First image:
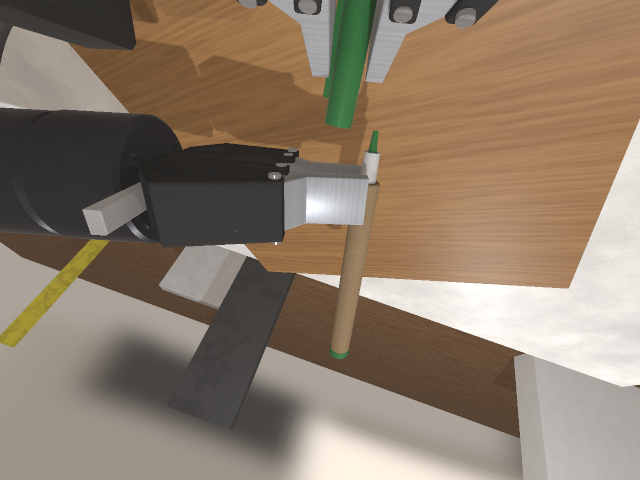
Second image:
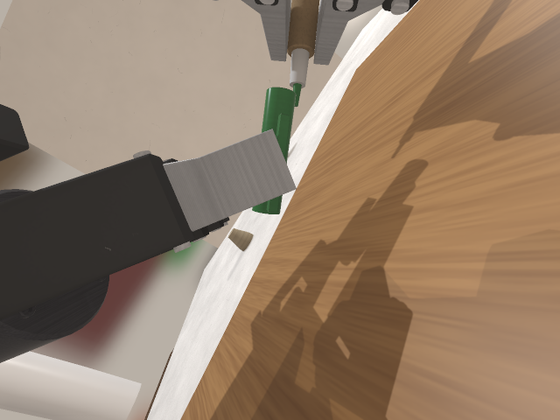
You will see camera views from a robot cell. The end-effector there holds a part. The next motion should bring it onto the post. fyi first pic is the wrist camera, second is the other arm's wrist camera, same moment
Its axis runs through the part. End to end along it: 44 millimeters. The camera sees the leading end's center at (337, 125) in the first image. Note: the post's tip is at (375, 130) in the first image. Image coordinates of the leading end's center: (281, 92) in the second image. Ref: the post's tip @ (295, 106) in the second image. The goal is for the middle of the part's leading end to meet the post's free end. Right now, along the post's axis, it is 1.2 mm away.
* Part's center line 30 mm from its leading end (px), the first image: (354, 34)
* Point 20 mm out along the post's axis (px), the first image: (385, 76)
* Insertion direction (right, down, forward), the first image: [-0.09, 0.88, 0.46]
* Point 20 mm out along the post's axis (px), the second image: (290, 153)
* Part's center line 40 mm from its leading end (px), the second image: (267, 201)
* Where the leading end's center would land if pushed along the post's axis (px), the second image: (281, 88)
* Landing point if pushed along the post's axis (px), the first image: (337, 128)

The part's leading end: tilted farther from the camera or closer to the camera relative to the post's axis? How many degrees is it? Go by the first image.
Farther, 2 degrees

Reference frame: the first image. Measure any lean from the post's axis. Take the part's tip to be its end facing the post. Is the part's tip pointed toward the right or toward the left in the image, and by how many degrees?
Toward the left, 5°

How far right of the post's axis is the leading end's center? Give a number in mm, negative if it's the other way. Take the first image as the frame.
-15.6

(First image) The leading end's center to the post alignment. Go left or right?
Right

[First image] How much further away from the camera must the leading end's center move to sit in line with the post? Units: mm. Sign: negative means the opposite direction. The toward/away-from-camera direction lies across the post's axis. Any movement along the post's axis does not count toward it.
6.9

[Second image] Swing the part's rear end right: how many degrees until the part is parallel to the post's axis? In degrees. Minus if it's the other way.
2

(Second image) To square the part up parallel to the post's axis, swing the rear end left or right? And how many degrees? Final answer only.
Right, 2 degrees

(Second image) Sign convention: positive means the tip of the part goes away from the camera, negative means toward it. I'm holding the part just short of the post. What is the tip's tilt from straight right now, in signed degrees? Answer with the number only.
-5

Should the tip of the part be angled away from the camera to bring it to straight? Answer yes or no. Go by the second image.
yes

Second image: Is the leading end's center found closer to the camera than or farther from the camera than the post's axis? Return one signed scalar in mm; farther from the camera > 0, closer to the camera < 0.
-16.0

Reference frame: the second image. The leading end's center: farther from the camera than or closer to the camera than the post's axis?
Closer
